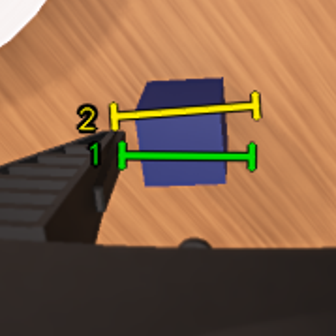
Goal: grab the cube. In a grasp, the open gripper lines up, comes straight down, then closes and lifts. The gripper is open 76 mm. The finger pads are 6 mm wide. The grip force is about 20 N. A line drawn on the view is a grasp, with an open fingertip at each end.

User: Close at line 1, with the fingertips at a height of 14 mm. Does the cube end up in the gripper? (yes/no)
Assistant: yes
